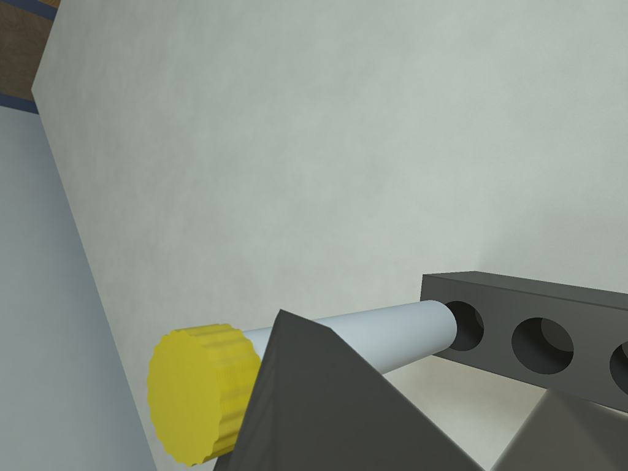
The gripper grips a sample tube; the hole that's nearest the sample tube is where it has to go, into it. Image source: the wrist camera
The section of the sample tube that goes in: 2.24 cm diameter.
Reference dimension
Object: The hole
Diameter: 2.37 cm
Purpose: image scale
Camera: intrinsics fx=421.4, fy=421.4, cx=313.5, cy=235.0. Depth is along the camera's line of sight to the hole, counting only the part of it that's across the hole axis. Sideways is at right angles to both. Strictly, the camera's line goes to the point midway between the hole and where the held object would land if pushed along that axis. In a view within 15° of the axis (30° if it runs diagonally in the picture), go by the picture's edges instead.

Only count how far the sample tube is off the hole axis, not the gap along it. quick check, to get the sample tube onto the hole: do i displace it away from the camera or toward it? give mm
toward the camera, 2.6 mm
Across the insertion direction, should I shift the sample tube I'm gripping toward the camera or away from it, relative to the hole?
I should shift it toward the camera.
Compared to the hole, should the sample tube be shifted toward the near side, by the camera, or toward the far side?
Toward the near side, 2.6 mm.
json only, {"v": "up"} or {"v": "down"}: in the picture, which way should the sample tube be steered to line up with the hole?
{"v": "down"}
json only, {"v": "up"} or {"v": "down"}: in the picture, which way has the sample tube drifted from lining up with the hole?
{"v": "up"}
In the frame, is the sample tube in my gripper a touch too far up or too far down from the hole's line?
up
